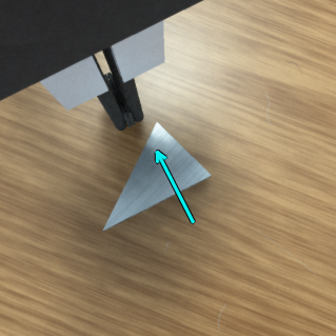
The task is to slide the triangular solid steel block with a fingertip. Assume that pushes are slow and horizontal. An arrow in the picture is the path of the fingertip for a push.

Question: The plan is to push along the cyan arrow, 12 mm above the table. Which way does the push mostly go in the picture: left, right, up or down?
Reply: up

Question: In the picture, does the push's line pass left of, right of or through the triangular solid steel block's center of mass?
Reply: Right of it

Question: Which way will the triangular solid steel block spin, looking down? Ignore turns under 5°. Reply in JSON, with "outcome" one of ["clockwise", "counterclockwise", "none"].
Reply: {"outcome": "counterclockwise"}
